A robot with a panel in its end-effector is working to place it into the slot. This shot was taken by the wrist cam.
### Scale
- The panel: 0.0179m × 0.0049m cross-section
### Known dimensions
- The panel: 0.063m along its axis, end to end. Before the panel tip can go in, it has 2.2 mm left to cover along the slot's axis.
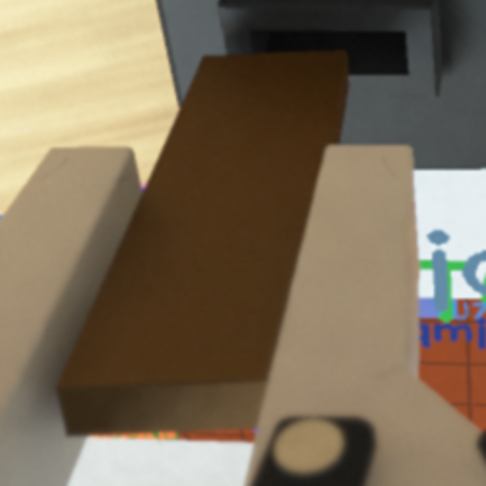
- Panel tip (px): (277, 70)
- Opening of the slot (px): (329, 53)
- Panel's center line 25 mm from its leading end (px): (247, 167)
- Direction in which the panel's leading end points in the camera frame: [-0.04, -0.41, 0.91]
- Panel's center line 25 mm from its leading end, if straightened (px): (232, 202)
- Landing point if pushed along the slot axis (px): (280, 60)
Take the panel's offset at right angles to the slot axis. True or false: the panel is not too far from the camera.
False
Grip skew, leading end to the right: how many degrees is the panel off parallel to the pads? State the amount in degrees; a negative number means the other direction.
-4
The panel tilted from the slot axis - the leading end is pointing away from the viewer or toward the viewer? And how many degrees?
11° away
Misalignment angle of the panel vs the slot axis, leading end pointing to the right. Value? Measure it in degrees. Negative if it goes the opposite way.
-1
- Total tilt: 12°
